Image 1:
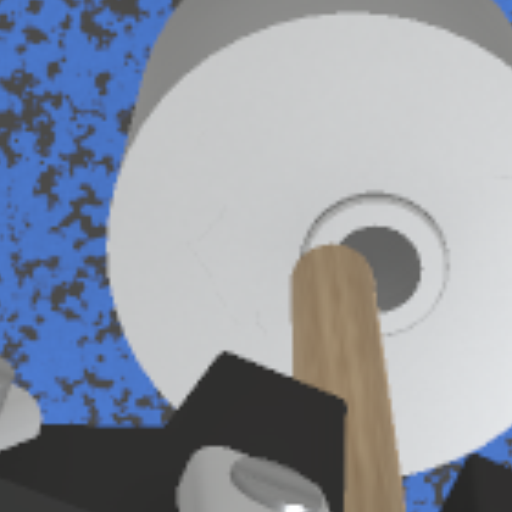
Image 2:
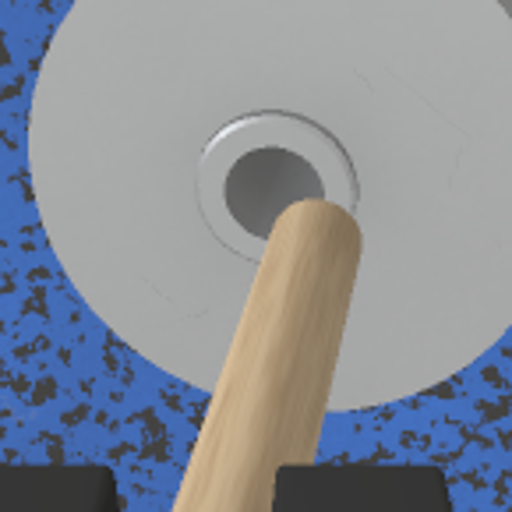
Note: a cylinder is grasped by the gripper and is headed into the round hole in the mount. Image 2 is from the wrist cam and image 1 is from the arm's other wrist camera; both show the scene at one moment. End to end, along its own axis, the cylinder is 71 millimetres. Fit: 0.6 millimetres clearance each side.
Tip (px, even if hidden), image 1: (332, 279)
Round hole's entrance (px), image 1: (375, 270)
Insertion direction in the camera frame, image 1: [-0.11, -0.49, 0.86]
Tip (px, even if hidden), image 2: (318, 236)
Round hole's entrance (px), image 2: (274, 194)
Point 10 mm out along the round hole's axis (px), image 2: (254, 247)
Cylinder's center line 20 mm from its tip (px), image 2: (281, 364)
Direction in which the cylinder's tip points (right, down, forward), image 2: [0.08, -0.51, 0.86]
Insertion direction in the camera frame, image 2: [0.08, -0.51, 0.86]
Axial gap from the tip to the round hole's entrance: 7.3 mm
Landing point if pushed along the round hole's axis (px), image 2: (329, 198)
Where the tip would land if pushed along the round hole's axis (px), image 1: (329, 249)
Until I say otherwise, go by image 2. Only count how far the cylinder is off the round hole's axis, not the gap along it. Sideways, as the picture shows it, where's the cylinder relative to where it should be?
Too far right
